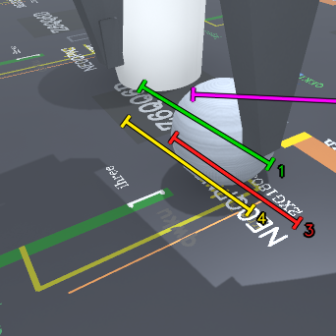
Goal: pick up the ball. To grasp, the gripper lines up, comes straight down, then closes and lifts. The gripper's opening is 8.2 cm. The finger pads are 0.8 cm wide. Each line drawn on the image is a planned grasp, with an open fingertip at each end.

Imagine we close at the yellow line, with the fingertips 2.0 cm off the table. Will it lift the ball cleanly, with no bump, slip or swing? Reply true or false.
false
